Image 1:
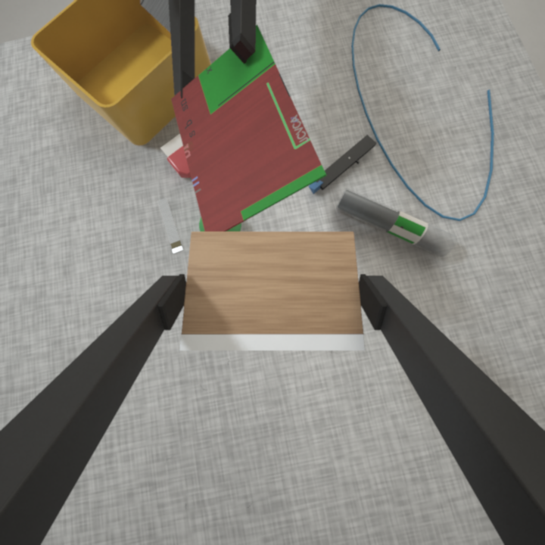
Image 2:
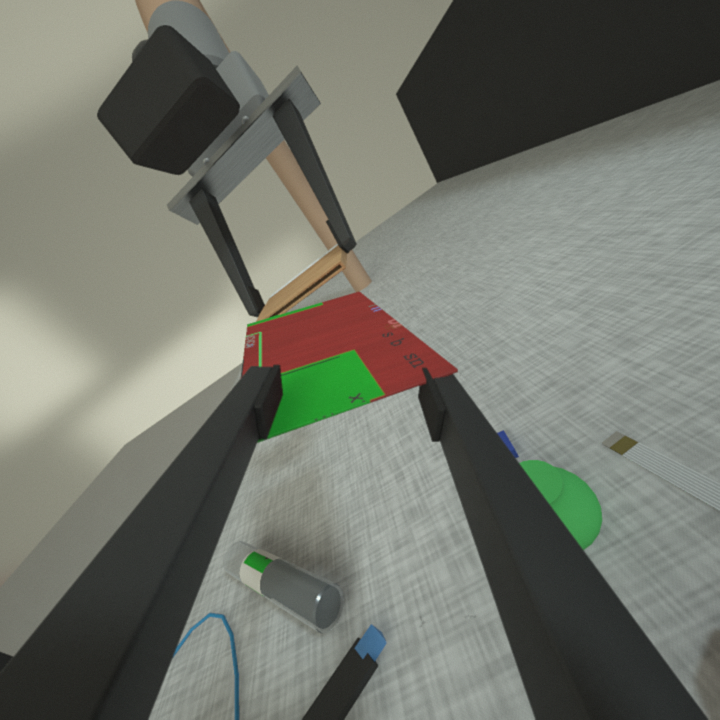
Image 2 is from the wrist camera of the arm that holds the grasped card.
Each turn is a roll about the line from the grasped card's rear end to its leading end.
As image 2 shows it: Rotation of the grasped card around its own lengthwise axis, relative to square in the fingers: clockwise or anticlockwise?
Anticlockwise

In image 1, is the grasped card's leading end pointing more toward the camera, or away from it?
Toward
